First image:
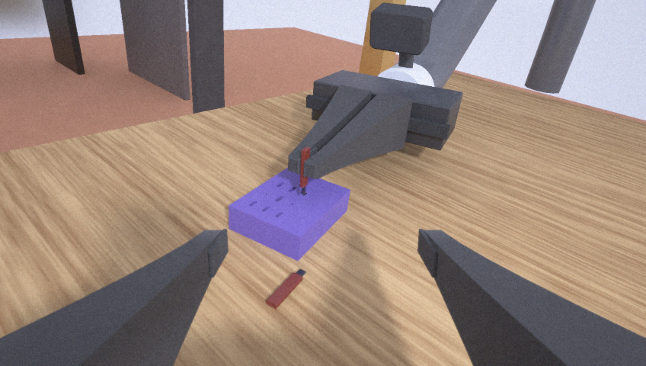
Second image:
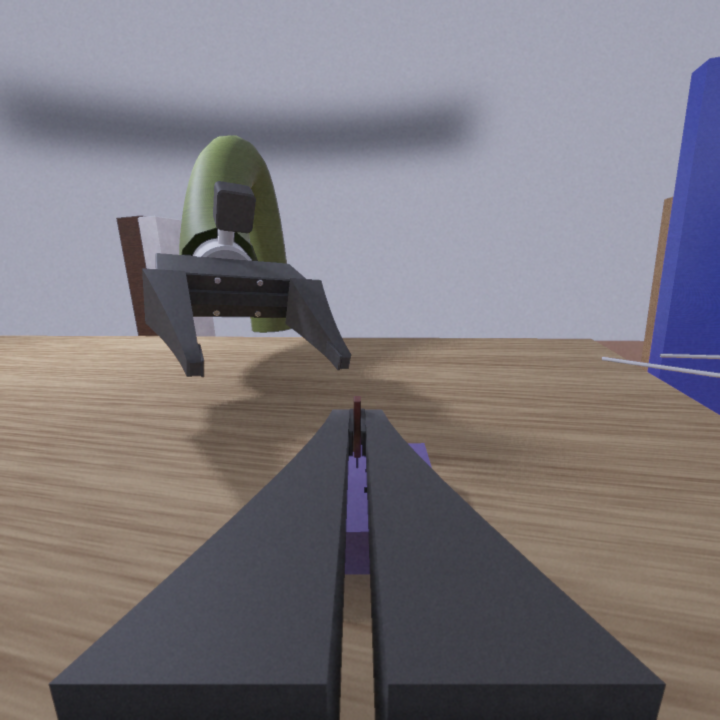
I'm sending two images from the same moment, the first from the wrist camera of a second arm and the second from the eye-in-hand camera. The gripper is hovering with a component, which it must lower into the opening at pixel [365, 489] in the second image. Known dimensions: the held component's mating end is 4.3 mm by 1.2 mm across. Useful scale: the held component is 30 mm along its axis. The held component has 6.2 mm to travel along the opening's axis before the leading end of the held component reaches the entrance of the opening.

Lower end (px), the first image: (303, 192)
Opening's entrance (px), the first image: (304, 194)
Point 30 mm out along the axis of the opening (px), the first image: (309, 152)
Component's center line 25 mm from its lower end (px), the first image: (305, 156)
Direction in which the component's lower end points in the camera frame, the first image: [-0.07, 0.88, 0.47]
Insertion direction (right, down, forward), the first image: [-0.11, 0.87, 0.49]
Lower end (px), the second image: (357, 465)
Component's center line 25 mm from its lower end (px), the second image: (357, 410)
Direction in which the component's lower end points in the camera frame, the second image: [0.00, 0.97, 0.25]
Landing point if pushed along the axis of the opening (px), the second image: (357, 479)
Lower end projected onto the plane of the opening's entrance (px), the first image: (302, 201)
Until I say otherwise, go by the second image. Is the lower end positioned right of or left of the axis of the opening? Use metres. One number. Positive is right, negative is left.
-0.0030
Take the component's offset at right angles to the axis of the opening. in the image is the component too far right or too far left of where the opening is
too far left
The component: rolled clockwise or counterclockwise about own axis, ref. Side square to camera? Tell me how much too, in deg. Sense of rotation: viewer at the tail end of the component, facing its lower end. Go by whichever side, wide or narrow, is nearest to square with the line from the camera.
Unclear from this view: somewhere between 21 degrees clockwise and 18 degrees counterclockwise. I'd look again from closer, or from another side.
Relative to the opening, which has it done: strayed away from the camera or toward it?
away
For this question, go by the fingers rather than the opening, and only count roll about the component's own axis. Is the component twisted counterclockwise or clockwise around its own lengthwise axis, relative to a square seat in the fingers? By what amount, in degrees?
Unclear from this view: probably between 23 degrees clockwise and 16 degrees counterclockwise. A closer look or another angle would help.
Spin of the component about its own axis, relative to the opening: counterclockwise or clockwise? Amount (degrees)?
Can't tell exactly from this view: somewhere between 19 degrees clockwise and 20 degrees counterclockwise. A closer look or another angle would help.
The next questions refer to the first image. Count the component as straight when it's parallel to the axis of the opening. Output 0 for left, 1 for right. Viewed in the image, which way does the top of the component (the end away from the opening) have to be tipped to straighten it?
1
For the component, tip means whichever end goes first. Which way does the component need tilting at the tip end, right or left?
Left
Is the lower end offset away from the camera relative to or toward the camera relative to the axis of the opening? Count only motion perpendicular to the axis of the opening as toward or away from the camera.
Toward
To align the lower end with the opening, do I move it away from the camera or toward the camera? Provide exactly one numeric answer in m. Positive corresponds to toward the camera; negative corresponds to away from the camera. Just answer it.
-0.0089
